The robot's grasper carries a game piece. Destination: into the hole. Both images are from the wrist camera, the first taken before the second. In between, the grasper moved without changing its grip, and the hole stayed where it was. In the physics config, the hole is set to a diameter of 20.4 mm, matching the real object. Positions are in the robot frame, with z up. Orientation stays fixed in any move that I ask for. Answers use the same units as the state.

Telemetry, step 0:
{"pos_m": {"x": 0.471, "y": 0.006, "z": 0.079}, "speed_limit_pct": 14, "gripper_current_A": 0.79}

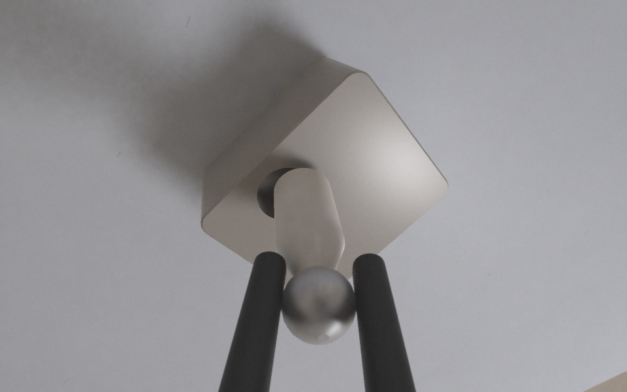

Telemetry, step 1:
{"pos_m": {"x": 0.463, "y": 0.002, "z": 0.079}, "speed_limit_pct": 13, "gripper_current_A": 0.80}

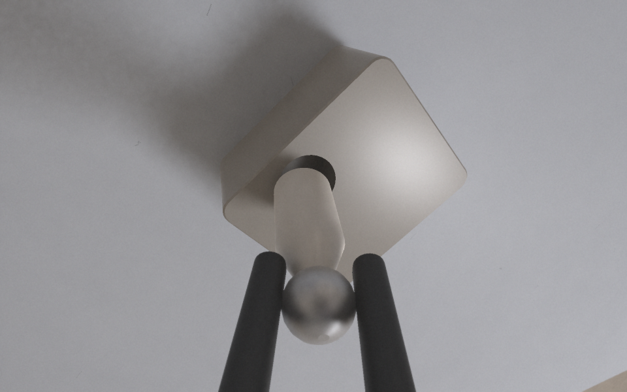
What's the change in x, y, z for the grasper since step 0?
{"x": -0.008, "y": -0.004, "z": 0.000}
